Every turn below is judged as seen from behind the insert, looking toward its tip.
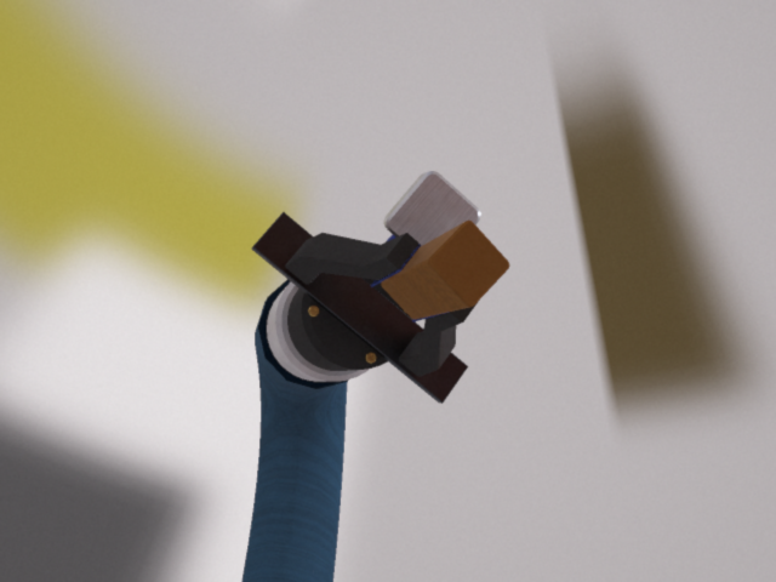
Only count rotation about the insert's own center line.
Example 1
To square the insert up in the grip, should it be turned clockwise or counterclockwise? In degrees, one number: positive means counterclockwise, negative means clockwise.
-7
